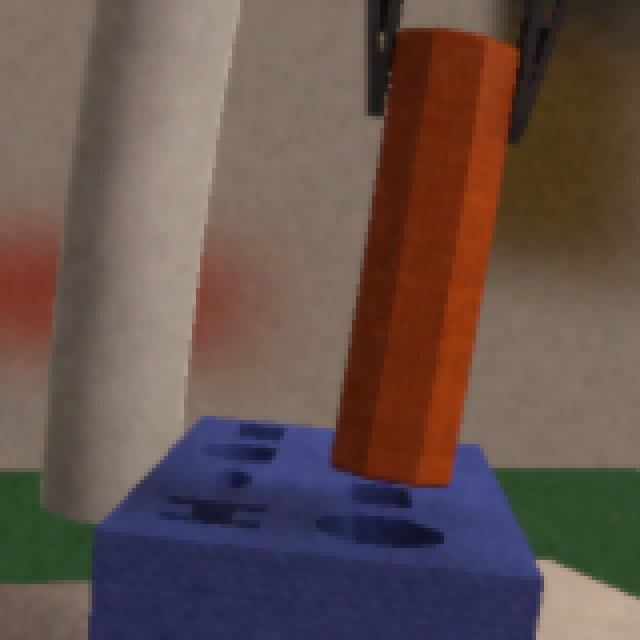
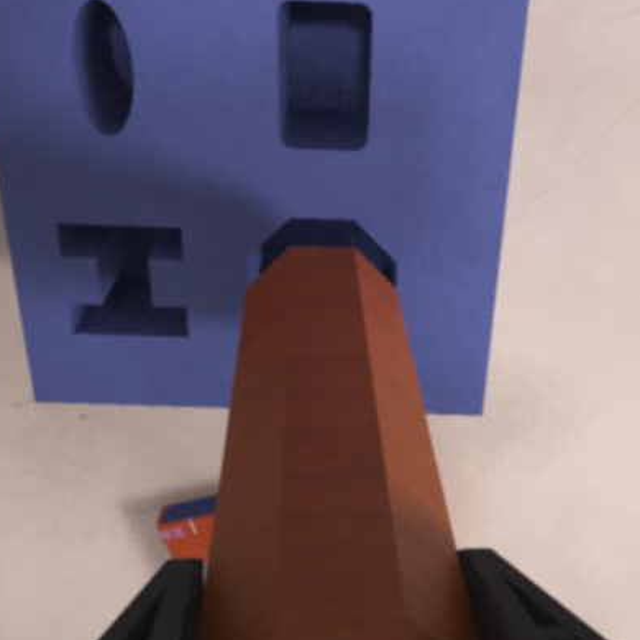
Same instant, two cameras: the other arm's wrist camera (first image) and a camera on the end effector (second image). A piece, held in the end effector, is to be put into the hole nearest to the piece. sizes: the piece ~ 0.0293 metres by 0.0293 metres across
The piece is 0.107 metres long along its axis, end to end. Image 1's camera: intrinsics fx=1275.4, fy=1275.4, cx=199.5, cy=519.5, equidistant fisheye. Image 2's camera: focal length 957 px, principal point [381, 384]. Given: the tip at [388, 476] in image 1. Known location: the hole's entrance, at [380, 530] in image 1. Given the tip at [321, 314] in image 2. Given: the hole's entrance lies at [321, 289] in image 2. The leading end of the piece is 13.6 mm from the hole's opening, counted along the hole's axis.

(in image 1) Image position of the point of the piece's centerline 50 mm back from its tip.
[422, 272]
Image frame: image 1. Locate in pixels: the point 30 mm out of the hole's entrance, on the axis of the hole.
[393, 409]
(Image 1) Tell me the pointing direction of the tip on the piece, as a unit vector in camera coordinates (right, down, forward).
[-0.15, 0.97, 0.18]
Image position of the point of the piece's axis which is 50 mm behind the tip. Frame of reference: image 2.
[327, 443]
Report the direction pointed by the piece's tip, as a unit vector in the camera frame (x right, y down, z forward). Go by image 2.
[-0.07, -0.46, 0.88]
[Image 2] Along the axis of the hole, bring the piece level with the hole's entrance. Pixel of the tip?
[324, 286]
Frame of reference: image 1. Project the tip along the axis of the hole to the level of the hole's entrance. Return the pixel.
[382, 530]
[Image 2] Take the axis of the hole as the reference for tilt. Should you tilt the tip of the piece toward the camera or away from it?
toward
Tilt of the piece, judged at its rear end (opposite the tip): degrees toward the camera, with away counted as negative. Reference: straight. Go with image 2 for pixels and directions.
3°
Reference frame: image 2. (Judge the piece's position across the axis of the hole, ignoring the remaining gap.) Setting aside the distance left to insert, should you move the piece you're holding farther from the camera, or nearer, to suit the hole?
Farther
